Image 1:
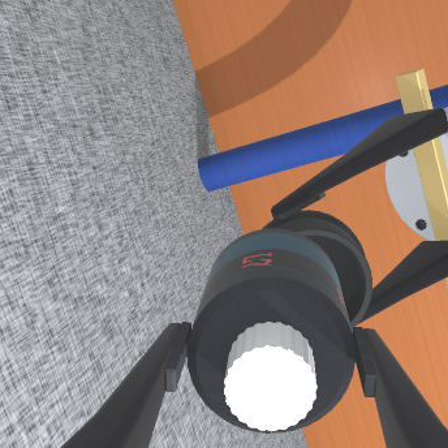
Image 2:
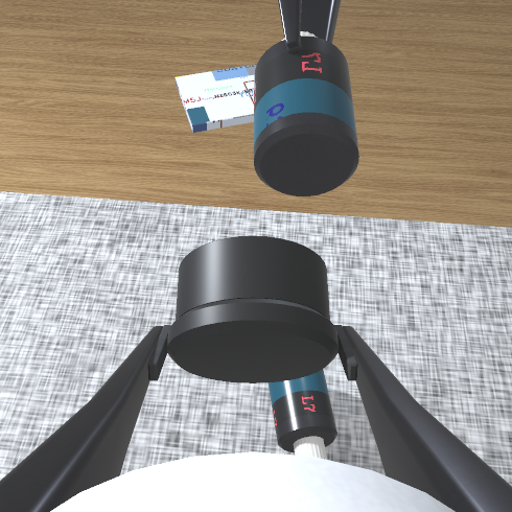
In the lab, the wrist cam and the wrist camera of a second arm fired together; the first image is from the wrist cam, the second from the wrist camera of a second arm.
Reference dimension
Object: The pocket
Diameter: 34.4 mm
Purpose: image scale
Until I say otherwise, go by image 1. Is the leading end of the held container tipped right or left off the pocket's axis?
right

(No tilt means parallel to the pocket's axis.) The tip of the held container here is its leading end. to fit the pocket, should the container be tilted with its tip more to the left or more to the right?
left

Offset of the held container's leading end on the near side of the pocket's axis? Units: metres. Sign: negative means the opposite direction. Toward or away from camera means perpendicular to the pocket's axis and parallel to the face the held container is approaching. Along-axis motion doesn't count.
0.0167

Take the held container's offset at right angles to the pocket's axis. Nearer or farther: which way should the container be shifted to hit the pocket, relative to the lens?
Farther
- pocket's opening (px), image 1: x=312, y=288
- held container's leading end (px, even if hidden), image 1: x=273, y=290
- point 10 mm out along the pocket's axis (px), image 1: x=316, y=298
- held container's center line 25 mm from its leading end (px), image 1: x=272, y=326
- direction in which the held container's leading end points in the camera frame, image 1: [0.00, -0.26, 0.97]
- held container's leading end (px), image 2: x=306, y=167
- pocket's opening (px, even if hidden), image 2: x=252, y=273
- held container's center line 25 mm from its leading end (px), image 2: x=303, y=111
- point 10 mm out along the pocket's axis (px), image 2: x=252, y=240
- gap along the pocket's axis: 0.0430 m
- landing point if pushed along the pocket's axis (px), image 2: x=313, y=290
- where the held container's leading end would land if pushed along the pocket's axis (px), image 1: x=265, y=248

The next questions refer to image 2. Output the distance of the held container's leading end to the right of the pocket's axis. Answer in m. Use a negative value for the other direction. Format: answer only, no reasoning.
0.0162

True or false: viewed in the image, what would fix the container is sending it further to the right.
False

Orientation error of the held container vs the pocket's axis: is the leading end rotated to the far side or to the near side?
near side

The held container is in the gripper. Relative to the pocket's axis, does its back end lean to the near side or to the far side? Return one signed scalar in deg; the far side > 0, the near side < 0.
4
